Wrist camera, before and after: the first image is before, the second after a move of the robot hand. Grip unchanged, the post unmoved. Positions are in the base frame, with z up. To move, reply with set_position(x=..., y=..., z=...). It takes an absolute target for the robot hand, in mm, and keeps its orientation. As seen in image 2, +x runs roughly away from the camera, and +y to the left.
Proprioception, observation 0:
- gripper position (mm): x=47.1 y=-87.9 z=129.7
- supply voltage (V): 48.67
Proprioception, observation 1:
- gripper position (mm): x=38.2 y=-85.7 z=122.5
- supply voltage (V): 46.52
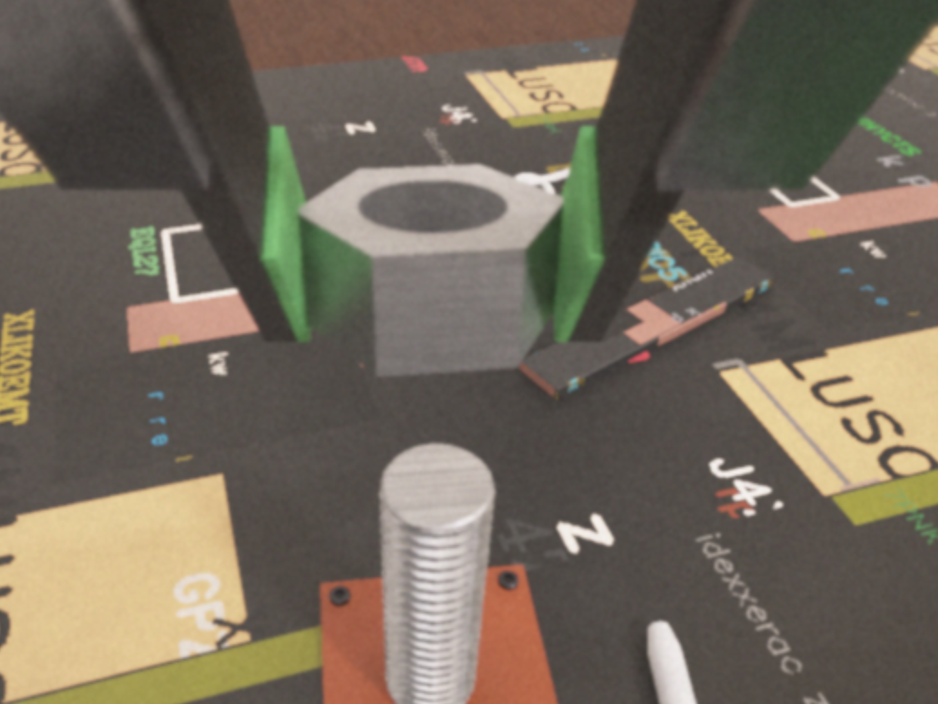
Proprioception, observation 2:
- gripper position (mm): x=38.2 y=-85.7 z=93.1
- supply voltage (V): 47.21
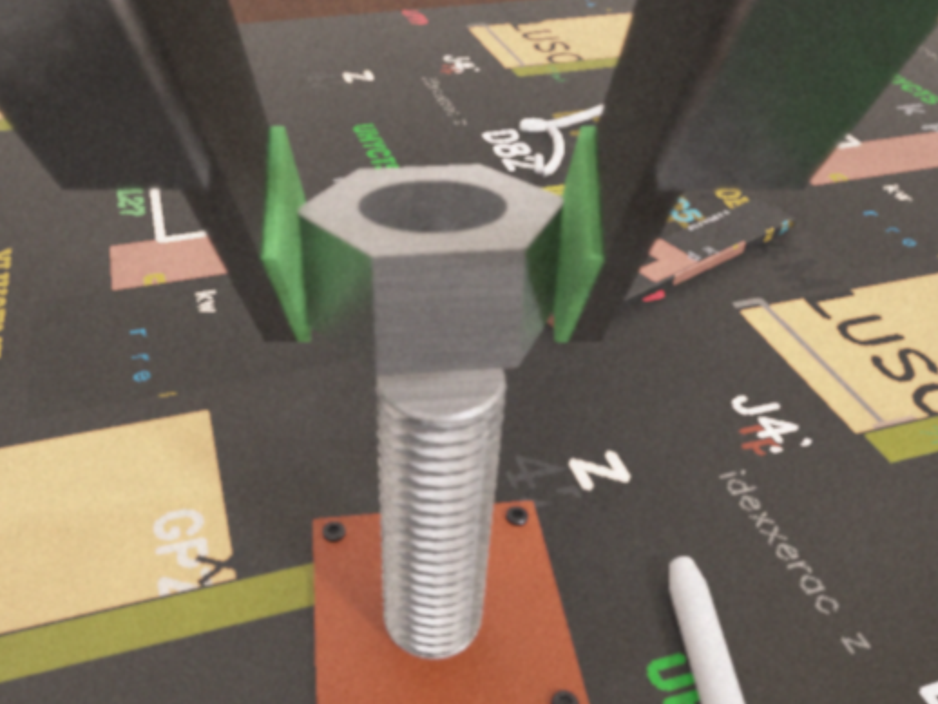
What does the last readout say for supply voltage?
47.21 V
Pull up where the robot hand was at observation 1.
x=38.2 y=-85.7 z=122.5
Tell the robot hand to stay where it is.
set_position(x=38.2, y=-85.7, z=93.1)
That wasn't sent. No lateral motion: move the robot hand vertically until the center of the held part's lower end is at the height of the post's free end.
set_position(x=38.2, y=-85.7, z=82.8)
